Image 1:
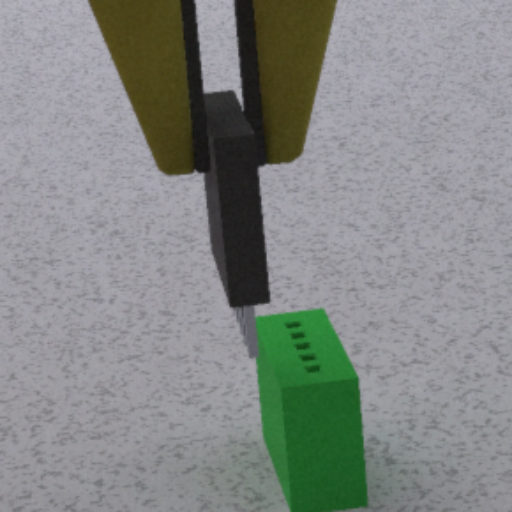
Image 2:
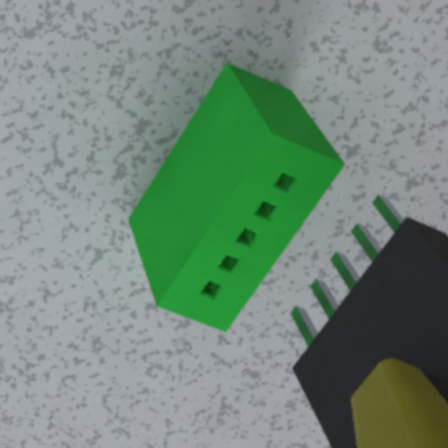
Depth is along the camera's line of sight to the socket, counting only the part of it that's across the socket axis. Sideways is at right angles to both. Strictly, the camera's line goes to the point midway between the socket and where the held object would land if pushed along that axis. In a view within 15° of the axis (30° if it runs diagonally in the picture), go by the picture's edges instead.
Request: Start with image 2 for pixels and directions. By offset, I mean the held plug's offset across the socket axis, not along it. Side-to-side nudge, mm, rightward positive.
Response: -10 mm

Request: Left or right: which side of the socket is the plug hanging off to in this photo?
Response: right
